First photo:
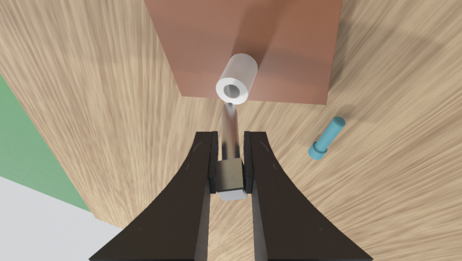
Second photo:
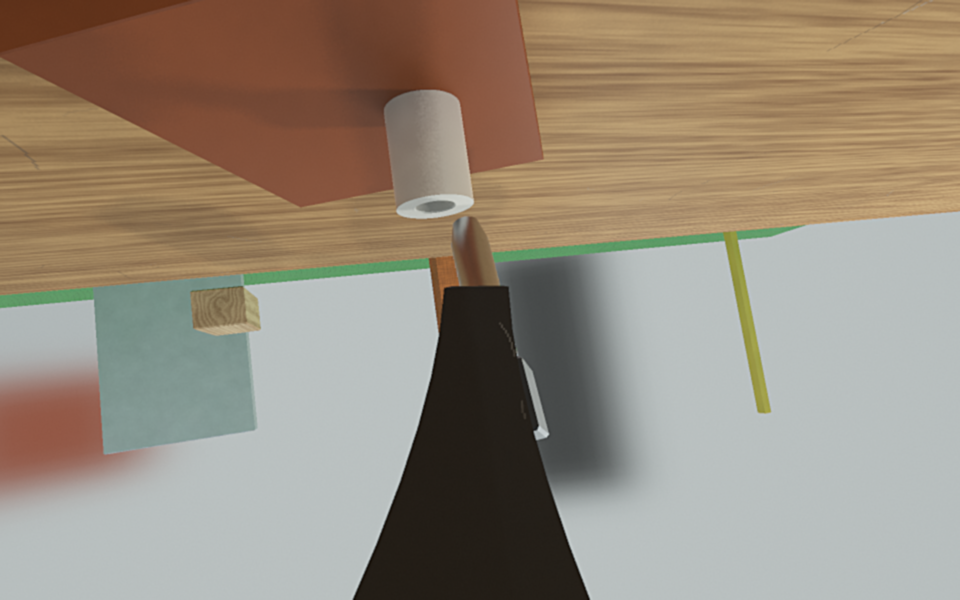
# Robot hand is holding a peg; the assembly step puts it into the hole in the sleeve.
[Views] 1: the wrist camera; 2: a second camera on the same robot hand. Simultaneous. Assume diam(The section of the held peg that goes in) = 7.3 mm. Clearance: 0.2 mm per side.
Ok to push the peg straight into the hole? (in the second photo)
Not yet. Swing the peg's back end 4.1° left and 18.6° to the far side, pivoting on its tip. Shift the peg 5.3 mm left. Then guide it straight in.
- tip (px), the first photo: (228, 106)
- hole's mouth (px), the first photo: (231, 91)
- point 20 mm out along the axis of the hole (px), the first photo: (217, 122)
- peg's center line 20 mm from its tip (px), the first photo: (230, 142)
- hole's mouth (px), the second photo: (435, 207)
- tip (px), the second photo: (465, 223)
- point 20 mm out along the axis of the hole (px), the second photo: (448, 308)
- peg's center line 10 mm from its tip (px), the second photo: (475, 268)
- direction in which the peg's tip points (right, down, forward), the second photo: [-0.21, -0.89, 0.41]
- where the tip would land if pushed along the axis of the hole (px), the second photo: (462, 203)
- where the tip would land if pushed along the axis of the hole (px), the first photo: (231, 100)
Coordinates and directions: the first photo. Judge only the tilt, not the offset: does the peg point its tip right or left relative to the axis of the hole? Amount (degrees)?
left, 19.0°
